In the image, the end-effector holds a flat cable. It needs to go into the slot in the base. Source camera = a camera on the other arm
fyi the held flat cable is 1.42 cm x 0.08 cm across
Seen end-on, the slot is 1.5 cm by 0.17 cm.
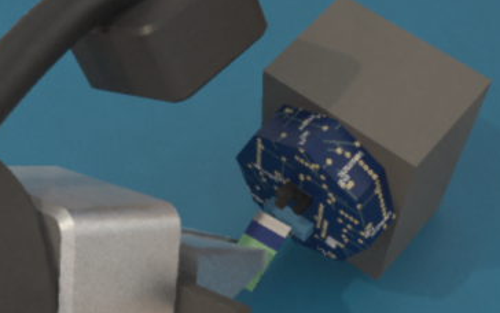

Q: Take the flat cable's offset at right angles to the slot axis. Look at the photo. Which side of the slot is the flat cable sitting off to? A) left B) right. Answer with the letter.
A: A

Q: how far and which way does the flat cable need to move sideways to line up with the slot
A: 3.5 mm right

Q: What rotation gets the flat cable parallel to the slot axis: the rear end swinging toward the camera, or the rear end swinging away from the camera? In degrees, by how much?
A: 16 deg toward

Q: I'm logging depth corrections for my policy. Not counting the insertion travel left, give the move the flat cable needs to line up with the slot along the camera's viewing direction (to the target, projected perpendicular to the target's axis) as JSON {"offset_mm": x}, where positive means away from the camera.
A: {"offset_mm": 4.1}

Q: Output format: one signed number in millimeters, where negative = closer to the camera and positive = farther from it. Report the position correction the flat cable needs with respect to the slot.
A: 4.1

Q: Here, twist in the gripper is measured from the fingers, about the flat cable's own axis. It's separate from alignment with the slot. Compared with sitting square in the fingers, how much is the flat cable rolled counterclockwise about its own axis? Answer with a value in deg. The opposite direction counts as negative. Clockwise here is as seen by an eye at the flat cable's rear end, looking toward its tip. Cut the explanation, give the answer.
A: -26

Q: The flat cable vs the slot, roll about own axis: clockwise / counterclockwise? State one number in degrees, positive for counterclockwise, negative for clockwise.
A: 2
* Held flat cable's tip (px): (274, 219)
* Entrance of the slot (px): (284, 223)
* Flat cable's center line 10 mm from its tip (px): (260, 242)
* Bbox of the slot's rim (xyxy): [268, 211, 300, 235]
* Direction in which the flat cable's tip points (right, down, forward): [0.53, -0.84, 0.04]
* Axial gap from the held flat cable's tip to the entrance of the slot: 3.2 mm
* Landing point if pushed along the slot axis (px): (280, 213)
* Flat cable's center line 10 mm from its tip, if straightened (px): (257, 237)
